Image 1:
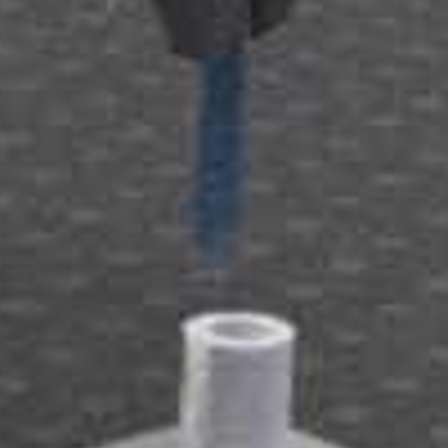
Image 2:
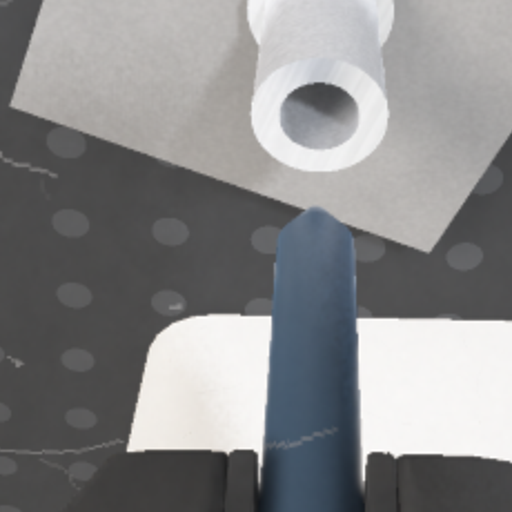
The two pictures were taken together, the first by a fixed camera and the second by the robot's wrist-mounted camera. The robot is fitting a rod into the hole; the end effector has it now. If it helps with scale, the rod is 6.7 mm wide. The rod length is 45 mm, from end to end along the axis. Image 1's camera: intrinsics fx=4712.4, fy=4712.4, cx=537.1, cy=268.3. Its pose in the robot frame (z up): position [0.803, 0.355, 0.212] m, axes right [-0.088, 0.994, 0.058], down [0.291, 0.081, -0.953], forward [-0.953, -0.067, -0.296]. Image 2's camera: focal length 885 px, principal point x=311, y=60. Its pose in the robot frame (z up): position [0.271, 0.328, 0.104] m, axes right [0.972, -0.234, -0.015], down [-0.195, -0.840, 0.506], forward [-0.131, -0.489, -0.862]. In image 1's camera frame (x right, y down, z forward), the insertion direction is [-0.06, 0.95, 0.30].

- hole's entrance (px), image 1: x=238, y=330
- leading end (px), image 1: x=211, y=250
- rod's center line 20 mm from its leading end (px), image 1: x=217, y=92
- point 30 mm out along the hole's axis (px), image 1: x=248, y=93
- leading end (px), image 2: x=316, y=214
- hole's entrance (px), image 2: x=319, y=117
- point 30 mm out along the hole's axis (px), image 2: x=316, y=366
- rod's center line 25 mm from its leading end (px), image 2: x=312, y=465
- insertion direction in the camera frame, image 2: [0.01, -0.51, 0.86]
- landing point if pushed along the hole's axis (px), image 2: x=317, y=151
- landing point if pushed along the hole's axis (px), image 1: x=208, y=324
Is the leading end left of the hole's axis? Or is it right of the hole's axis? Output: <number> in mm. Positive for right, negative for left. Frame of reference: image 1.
-4
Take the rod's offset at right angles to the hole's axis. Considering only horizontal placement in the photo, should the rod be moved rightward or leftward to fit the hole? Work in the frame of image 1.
It should be moved rightward.
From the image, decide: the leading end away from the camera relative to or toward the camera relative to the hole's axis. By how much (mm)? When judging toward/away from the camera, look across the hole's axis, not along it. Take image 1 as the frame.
away, 2 mm
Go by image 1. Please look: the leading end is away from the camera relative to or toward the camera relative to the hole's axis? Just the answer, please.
away
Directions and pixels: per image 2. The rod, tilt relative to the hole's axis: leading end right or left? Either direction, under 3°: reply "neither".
neither
